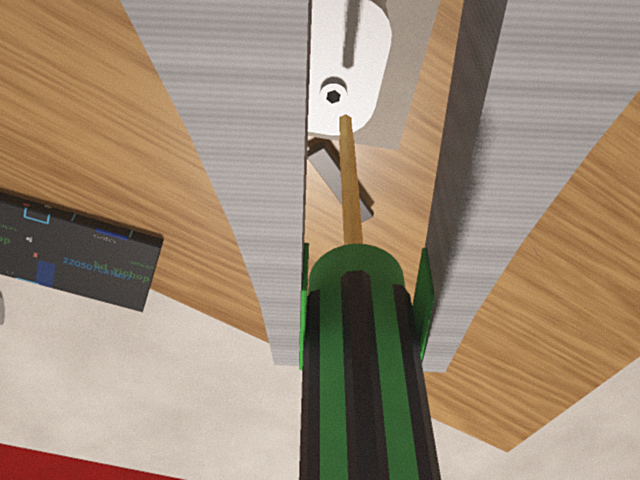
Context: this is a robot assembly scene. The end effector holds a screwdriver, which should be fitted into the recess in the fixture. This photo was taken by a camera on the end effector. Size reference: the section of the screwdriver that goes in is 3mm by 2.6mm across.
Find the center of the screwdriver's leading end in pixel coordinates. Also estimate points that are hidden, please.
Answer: [345, 119]
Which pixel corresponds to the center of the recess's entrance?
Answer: [333, 96]
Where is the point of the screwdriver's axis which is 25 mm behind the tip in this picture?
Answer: [349, 179]
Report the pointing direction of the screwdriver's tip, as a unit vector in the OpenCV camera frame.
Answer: [0.01, -0.58, 0.82]
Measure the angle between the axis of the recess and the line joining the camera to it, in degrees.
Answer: 25
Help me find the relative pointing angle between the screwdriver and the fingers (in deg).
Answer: 86
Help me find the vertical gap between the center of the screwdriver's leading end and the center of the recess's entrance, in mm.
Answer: 9.1
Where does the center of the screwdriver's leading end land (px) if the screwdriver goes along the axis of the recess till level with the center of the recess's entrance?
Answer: [344, 100]
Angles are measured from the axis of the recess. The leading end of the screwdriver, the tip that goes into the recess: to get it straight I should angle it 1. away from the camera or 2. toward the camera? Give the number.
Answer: 2
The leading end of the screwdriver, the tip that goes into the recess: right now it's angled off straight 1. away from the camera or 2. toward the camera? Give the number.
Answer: 1
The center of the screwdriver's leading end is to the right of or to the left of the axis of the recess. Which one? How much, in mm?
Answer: 2.4 mm right
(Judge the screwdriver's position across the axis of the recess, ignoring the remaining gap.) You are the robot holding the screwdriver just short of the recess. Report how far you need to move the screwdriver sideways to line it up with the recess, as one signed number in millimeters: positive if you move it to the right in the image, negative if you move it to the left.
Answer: -2.4 mm
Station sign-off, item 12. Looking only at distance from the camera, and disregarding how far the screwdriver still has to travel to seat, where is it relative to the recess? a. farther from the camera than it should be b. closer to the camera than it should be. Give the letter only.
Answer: a
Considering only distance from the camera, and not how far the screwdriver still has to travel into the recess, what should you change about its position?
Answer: Move it closer to the camera
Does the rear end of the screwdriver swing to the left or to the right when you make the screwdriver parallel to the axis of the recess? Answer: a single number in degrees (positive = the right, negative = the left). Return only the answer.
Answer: -1
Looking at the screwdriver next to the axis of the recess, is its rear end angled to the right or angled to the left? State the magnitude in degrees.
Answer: 1° right
